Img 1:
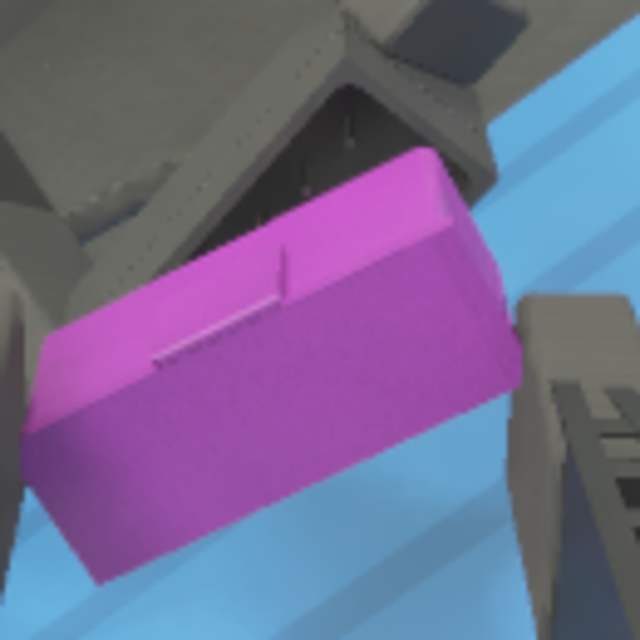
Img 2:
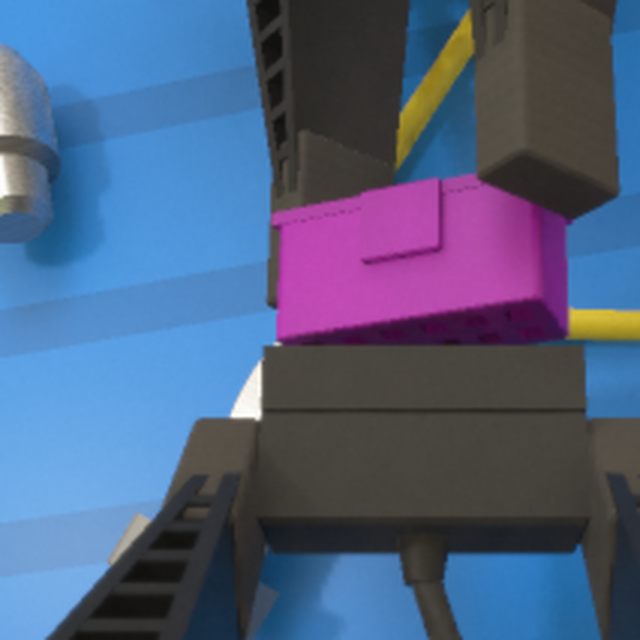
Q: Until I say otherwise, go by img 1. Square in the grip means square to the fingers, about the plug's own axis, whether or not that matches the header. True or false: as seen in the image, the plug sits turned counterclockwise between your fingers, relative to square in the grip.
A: True
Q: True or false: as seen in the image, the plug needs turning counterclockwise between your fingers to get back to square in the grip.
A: False
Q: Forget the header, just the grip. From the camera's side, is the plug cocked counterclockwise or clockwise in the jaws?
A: counterclockwise
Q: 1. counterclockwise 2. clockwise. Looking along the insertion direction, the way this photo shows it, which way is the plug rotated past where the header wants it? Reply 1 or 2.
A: 2
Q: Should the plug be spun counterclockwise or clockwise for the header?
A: Counterclockwise
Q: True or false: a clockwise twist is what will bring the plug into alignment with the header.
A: False
